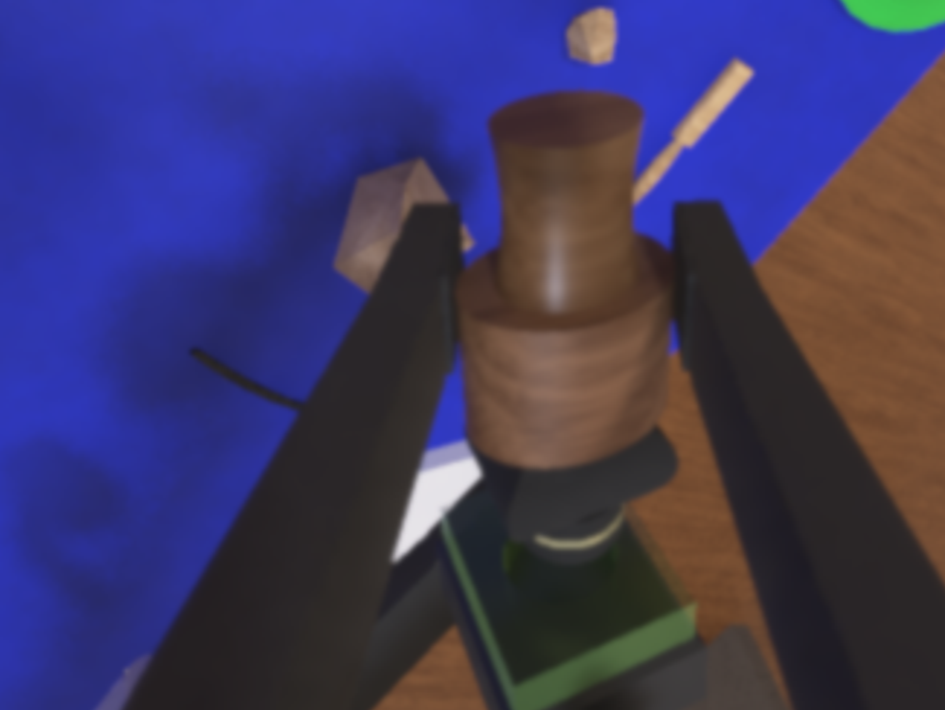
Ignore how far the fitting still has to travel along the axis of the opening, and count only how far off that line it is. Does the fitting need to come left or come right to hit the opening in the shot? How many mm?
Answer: Left, 1.9 mm
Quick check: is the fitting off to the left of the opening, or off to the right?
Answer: It's off to the right.
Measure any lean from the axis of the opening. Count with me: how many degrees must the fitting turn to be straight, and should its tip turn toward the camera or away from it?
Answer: 2 degrees, toward the camera.
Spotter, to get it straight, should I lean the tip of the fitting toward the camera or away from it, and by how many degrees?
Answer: Toward the camera, 2°
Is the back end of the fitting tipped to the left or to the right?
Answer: right
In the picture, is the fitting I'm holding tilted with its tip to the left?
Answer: Yes
